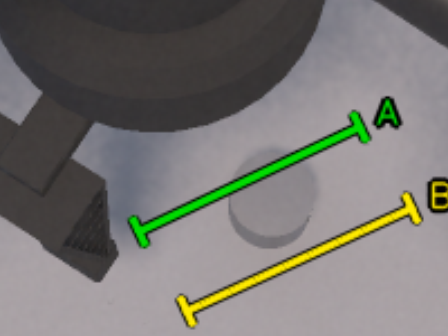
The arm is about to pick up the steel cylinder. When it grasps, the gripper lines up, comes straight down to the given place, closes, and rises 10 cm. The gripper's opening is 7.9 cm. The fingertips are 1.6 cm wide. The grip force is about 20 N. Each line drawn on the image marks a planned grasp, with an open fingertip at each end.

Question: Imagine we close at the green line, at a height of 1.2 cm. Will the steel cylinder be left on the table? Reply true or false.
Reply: false
